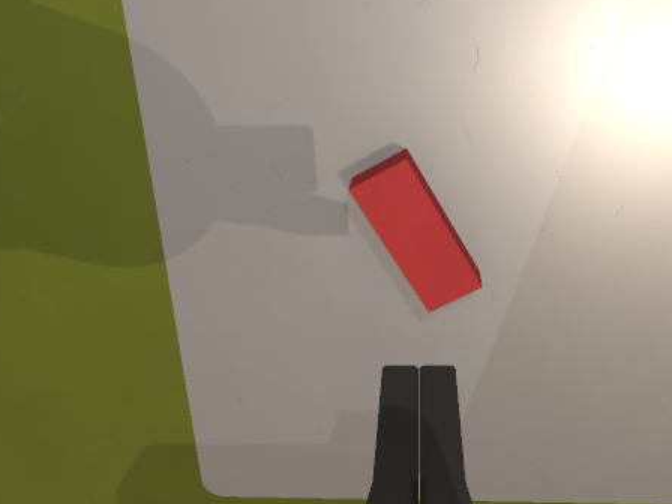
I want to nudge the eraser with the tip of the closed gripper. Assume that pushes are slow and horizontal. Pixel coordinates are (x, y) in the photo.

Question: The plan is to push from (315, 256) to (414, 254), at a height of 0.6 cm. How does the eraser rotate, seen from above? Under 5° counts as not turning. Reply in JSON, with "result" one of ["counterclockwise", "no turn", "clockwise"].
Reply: {"result": "counterclockwise"}
